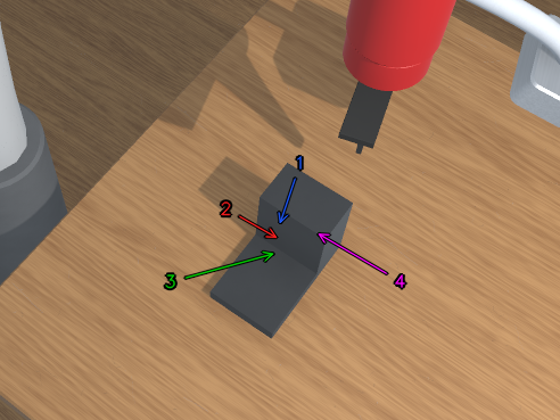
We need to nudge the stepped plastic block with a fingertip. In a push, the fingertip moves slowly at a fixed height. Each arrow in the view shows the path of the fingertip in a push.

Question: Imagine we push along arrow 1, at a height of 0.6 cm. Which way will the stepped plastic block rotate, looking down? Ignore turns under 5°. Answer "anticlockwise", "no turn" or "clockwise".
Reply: anticlockwise

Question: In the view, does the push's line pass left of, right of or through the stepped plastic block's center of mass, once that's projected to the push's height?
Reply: Left of it

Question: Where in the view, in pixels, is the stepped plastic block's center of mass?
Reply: [293, 235]

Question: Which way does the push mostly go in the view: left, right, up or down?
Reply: down
